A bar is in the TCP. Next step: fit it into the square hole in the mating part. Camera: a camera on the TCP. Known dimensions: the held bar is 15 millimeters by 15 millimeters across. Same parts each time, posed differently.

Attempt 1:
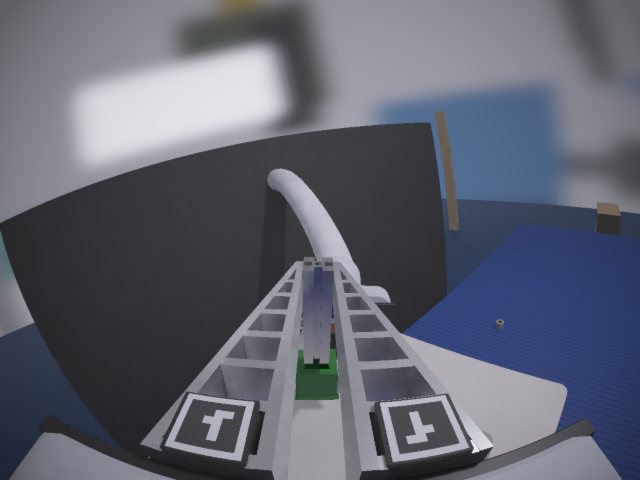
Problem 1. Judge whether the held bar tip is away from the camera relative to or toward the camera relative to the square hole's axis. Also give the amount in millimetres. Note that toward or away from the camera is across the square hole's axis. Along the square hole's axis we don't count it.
5.4 mm toward
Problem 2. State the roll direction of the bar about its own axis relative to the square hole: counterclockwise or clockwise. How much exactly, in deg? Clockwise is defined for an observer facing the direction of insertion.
1 degree clockwise
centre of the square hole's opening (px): [316, 360]
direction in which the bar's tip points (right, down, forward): [-0.02, 0.92, 0.38]

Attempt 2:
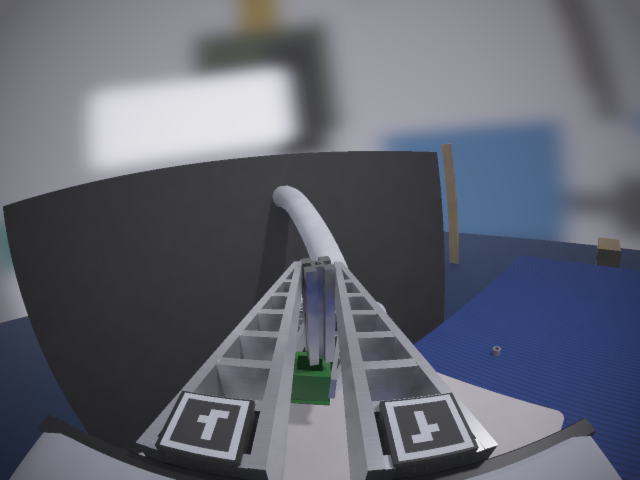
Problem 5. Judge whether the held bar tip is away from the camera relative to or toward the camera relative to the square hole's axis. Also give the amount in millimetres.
0.5 mm toward
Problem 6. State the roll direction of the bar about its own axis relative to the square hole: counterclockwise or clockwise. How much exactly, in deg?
13 degrees counterclockwise
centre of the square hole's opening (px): [309, 363]
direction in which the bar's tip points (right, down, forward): [0.01, 0.93, 0.37]

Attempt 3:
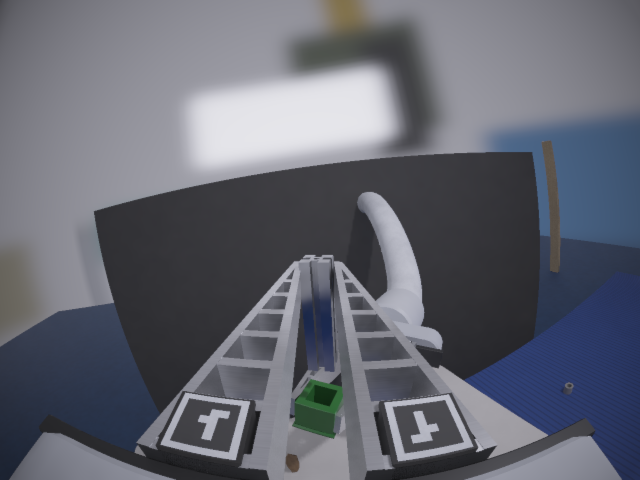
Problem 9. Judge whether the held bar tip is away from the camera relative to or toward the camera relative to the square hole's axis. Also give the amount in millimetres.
0.2 mm away
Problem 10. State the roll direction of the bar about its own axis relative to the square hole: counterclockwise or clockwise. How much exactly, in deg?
10 degrees counterclockwise
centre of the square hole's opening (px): [321, 395]
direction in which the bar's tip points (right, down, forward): [0.06, 0.98, 0.18]

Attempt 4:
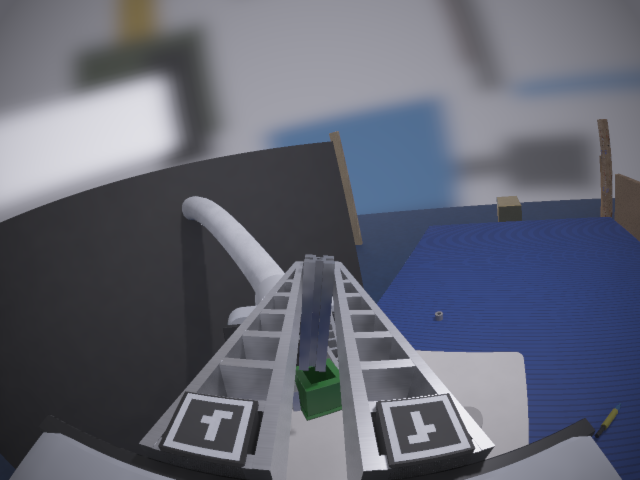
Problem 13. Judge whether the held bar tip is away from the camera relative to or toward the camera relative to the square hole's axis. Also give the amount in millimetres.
1.5 mm toward
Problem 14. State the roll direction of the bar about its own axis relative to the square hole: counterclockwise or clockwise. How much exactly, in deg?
23 degrees clockwise
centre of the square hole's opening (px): [318, 373]
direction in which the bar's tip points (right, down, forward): [-0.07, 0.98, 0.19]

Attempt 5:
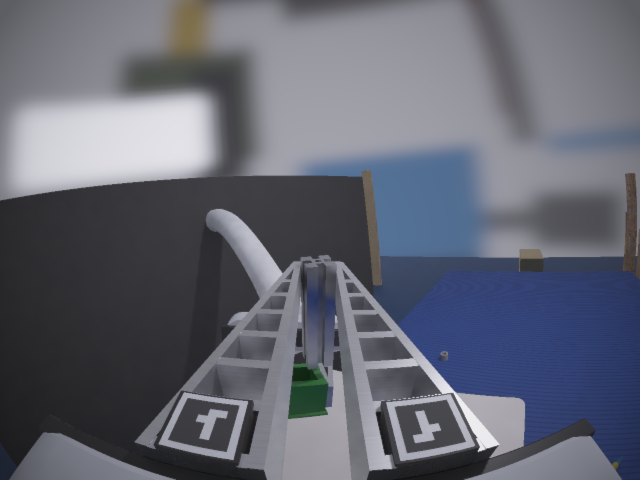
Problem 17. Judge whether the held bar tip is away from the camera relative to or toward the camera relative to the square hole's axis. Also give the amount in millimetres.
4.0 mm away
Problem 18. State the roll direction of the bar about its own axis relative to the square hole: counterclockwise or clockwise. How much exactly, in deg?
1 degree clockwise
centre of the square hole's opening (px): [301, 373]
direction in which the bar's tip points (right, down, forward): [-0.01, 0.96, 0.28]

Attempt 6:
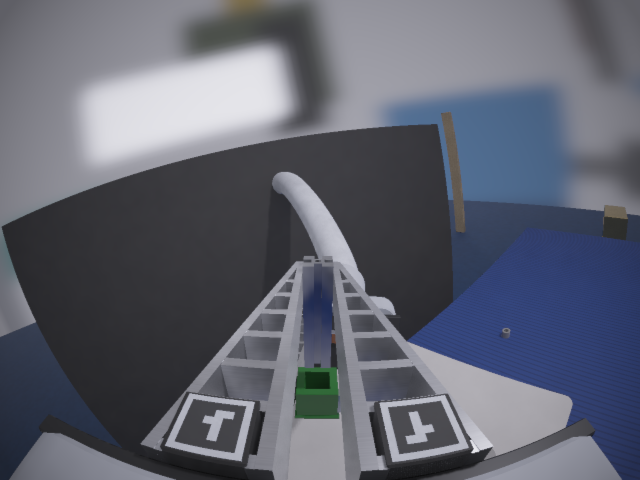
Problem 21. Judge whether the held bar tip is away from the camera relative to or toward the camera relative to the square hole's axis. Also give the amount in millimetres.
0.0 mm
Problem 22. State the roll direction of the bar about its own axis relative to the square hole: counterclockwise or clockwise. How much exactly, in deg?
0 degrees
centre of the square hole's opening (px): [317, 380]
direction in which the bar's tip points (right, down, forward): [-0.01, 0.96, 0.28]

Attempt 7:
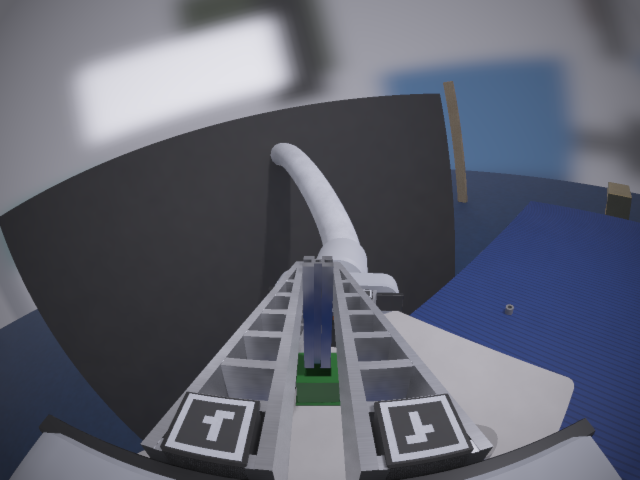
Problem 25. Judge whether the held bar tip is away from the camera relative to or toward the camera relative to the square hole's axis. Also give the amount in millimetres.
0.2 mm away
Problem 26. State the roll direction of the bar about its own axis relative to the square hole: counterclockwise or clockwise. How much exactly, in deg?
0 degrees
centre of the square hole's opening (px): [318, 366]
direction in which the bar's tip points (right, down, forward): [-0.01, 0.96, 0.28]
